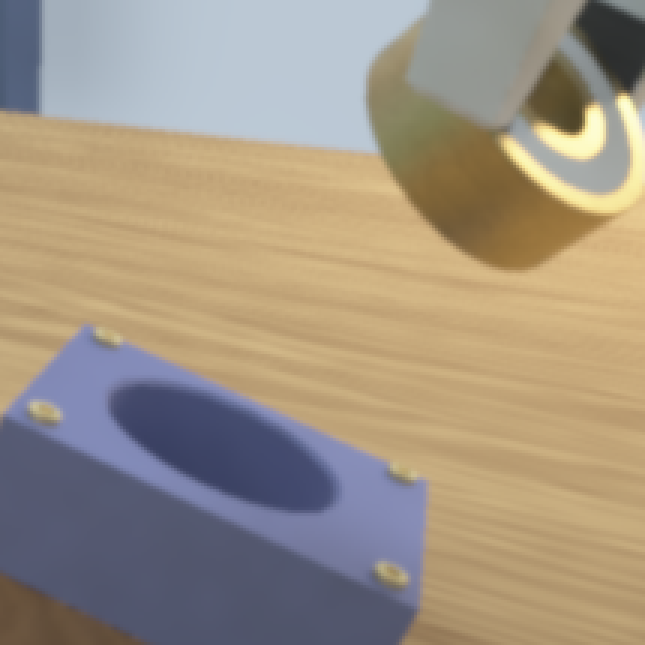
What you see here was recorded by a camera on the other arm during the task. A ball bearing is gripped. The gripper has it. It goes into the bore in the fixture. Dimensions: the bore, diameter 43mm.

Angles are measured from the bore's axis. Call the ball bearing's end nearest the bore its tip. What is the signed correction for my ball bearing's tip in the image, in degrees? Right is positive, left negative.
23.6°
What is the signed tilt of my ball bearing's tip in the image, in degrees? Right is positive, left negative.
-23.6°
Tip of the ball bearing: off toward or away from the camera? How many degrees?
Away, 26.0°
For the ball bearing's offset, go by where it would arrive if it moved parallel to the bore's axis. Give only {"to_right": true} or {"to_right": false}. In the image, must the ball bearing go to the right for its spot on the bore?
{"to_right": false}
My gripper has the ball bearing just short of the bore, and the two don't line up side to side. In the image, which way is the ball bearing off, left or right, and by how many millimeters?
Right, 15 mm
